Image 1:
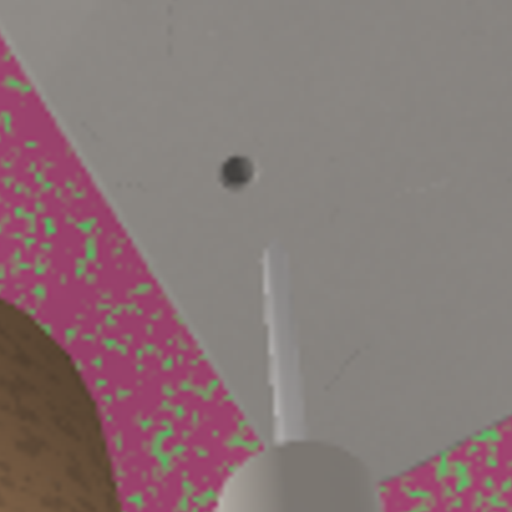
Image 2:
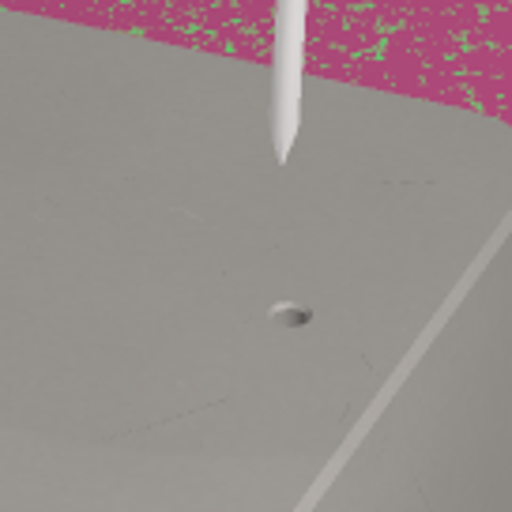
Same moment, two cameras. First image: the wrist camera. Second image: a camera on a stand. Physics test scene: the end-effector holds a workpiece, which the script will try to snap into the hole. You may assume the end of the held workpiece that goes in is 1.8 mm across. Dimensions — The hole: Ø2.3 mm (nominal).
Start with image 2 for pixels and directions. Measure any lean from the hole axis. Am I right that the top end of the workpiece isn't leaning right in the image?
No

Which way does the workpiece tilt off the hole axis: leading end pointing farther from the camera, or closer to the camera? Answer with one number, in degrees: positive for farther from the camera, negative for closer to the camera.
4

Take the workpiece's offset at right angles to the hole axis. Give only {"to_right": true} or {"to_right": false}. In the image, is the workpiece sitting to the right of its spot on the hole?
{"to_right": false}
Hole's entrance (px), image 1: (239, 172)
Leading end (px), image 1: (274, 240)
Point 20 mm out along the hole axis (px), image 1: (272, 305)
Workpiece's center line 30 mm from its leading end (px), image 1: (294, 467)
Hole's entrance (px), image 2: (290, 314)
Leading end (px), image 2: (281, 163)
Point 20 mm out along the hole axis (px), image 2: (293, 36)
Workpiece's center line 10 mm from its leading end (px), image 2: (289, 26)
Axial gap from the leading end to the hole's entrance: 10.5 mm
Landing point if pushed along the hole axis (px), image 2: (280, 305)
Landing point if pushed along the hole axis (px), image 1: (256, 173)

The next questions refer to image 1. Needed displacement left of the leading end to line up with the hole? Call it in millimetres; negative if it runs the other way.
1.2

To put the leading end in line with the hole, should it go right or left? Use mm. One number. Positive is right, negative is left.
-1.2
